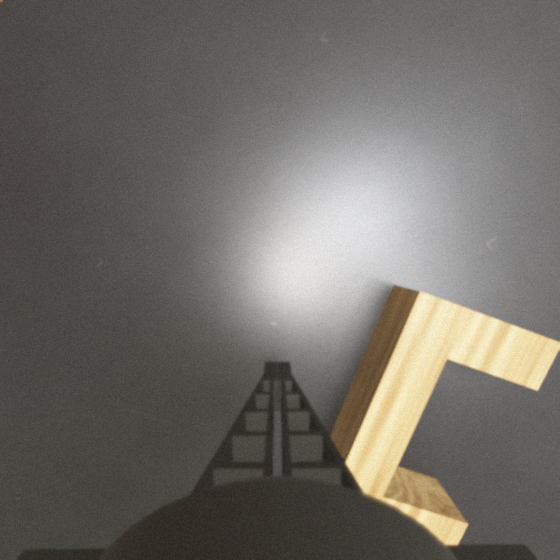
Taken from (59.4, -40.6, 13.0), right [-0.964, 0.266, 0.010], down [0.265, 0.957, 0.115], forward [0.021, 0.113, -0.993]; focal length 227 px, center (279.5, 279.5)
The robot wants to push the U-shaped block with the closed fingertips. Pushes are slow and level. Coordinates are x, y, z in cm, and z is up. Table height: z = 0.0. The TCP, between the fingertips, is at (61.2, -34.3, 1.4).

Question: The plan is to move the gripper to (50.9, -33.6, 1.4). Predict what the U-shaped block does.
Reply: It slides, and turns clockwise by about 30° (seen from above).

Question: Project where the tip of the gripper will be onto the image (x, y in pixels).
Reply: (464, 337)

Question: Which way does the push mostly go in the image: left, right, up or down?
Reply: right

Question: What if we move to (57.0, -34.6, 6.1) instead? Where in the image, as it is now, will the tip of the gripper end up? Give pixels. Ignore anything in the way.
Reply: (395, 409)

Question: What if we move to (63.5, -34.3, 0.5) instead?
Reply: (238, 376)
